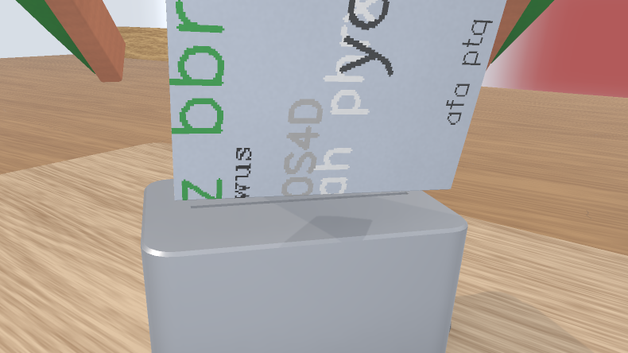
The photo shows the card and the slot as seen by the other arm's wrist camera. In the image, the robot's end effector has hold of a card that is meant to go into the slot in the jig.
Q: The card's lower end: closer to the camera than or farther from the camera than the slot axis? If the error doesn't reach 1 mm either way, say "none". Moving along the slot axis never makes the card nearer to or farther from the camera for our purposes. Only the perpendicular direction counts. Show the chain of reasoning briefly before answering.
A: Tip at (321, 193), slot at (305, 199)
Gap along the axis ≈ 10.2 mm
Pushed straight in, it lands at (319, 242)
Its miss has a component of 42.0 px closer to the camera
Scale that way ≈ 1.72 px/mm
Offset = 42.0 / 1.72 = 24.4 mm
=> closer
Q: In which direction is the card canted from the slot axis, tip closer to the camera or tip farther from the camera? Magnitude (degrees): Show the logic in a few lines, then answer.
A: If it were straight, the card would be seen about 71° from end-on
It's seen about 62° from end-on
Its upper end leans 71 - 62 = 9° closer to the camera, so its tip points farther from the camera
=> 9° farther
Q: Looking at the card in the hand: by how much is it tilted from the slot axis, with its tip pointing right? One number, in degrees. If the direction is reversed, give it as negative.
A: -4
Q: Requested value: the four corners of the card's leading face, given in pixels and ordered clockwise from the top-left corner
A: (182, 198), (442, 187), (444, 190), (182, 200)
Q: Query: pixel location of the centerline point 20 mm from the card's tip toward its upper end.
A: (336, 88)
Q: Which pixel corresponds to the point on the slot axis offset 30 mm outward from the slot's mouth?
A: (310, 71)
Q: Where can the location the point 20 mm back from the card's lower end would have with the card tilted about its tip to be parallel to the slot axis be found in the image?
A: (327, 84)
